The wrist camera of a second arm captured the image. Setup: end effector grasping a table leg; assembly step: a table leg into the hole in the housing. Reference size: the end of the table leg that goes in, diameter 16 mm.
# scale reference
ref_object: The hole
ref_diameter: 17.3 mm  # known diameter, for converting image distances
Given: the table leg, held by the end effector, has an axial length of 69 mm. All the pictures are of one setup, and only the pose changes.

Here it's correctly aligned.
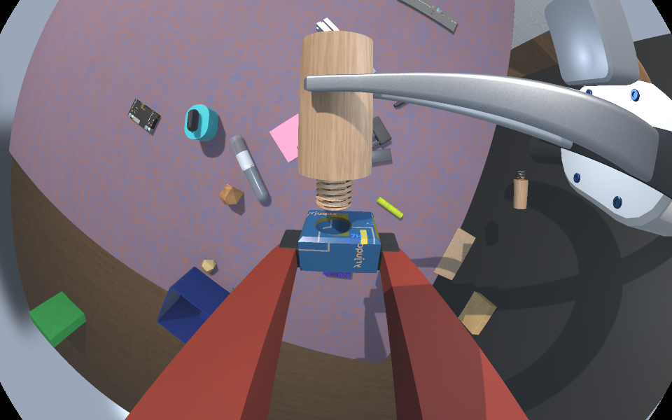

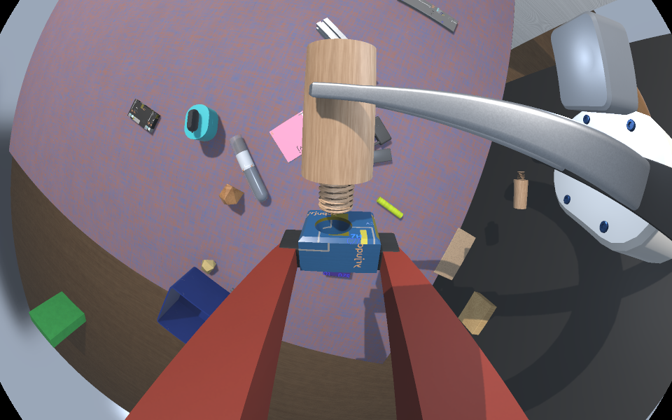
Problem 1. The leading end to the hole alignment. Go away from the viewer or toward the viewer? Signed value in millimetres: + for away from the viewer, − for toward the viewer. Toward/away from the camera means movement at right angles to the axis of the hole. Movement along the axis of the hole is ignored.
-2.4
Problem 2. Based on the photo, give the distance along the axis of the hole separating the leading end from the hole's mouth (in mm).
8.0

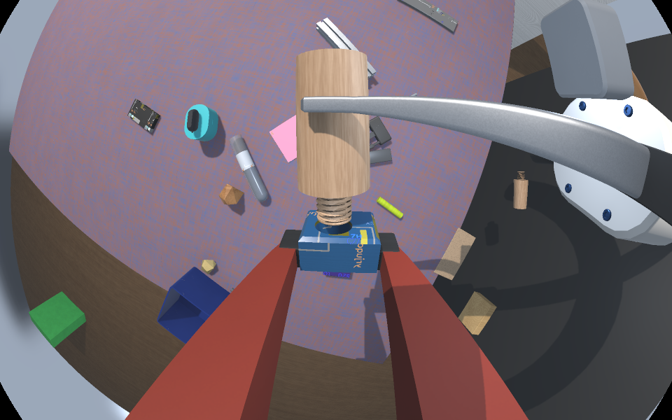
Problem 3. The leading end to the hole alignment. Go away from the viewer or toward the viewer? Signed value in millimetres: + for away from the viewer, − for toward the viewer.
+0.1
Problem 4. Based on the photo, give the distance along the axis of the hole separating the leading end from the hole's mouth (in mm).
3.6

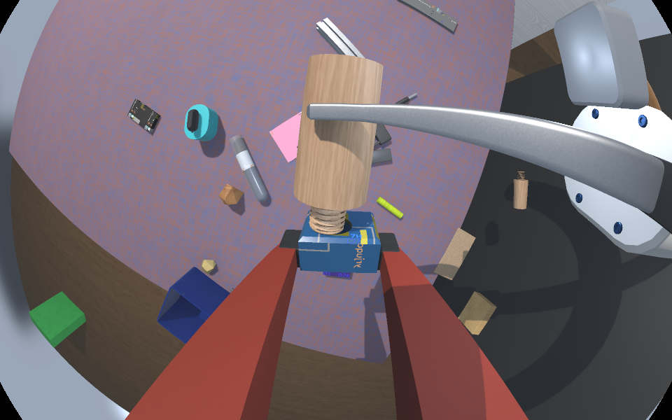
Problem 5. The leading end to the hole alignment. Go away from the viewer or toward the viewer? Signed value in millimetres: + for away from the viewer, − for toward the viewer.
+2.6
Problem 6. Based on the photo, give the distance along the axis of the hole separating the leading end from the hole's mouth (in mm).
0.9

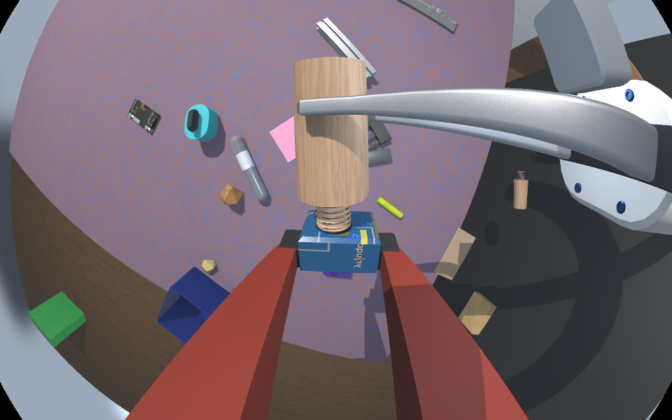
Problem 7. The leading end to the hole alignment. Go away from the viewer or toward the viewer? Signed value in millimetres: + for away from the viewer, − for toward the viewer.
+0.1
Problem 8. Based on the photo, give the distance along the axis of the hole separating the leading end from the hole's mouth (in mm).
0.5

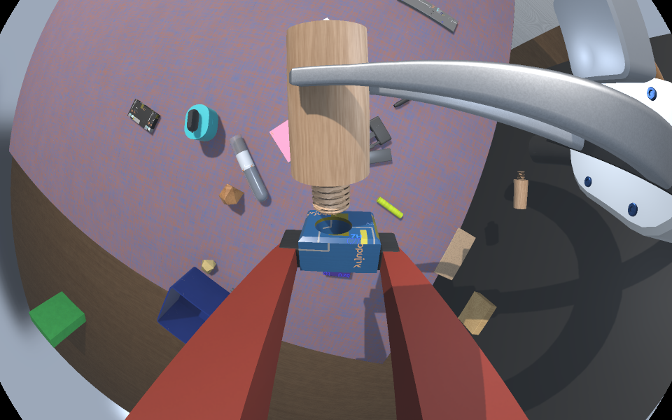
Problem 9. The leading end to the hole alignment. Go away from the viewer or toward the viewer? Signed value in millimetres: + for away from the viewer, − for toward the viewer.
+4.4
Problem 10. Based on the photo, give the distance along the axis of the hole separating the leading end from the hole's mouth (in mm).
11.7

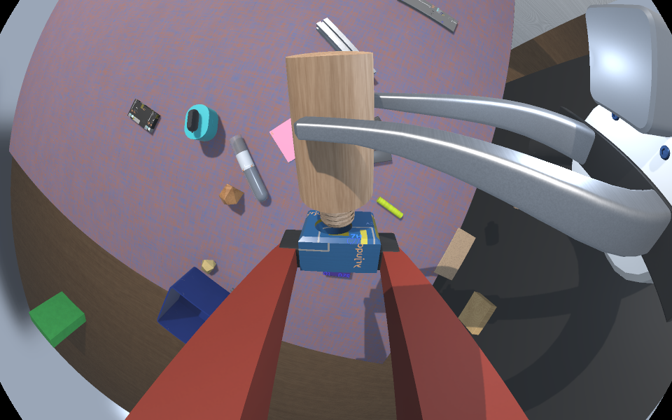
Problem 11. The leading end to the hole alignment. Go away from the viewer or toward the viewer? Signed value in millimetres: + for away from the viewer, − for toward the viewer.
-1.3
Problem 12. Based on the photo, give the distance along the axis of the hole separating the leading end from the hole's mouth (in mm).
3.7

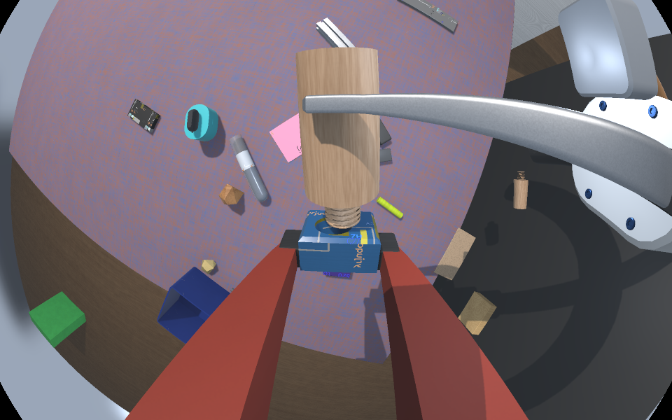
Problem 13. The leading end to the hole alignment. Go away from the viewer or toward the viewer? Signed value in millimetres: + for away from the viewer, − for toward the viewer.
+1.2
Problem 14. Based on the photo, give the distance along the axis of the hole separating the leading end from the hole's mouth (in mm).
4.0
